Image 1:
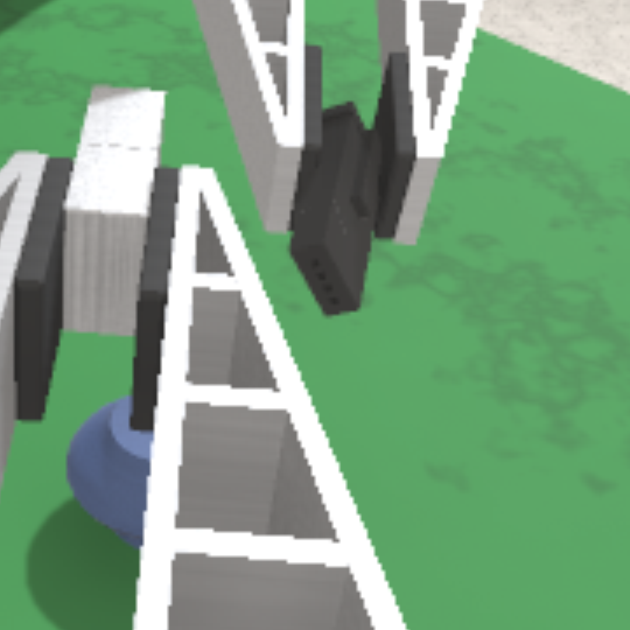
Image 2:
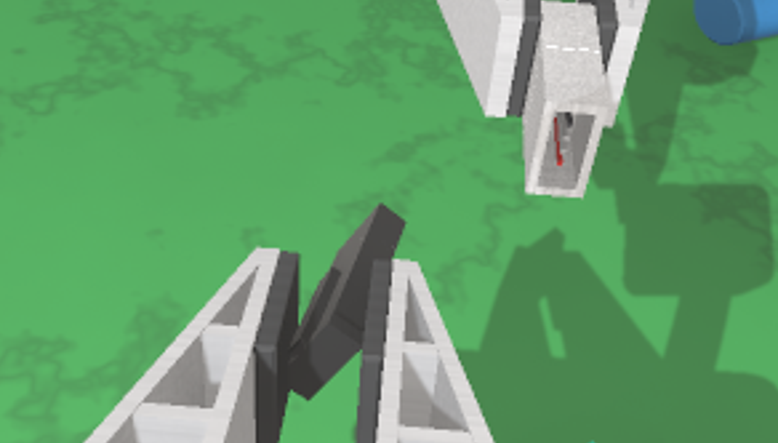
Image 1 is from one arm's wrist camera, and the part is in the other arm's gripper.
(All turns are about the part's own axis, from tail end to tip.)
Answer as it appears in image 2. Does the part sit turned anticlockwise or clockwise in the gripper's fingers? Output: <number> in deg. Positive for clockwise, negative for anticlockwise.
31.2

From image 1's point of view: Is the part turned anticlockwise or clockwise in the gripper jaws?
Anticlockwise

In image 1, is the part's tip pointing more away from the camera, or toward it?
Toward

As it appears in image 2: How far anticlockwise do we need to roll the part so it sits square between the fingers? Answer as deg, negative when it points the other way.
31.2
